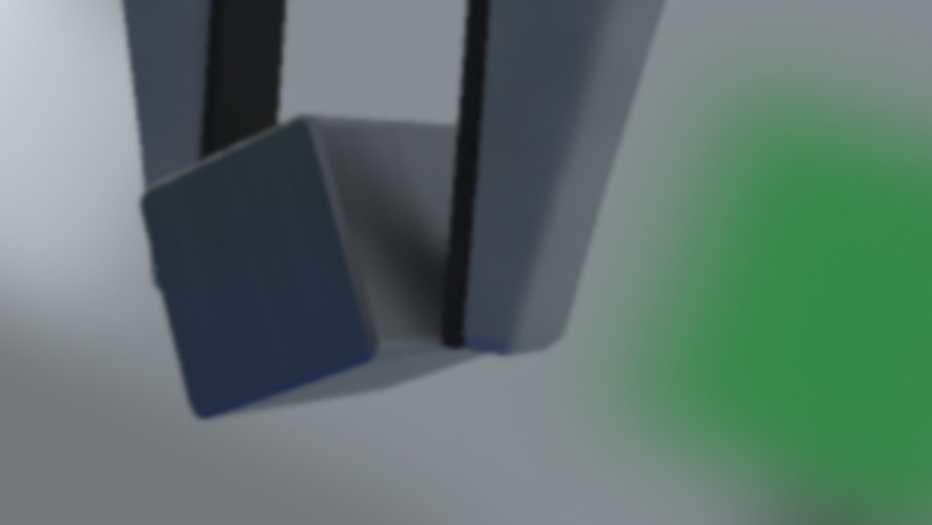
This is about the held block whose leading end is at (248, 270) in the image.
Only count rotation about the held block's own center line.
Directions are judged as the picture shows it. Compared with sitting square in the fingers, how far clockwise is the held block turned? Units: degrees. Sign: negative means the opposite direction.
-24
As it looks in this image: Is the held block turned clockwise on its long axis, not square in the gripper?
no
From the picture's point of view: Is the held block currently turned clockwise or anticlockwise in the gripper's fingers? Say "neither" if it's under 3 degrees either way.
anticlockwise
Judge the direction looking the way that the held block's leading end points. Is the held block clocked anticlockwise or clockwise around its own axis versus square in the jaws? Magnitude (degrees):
clockwise, 24 degrees
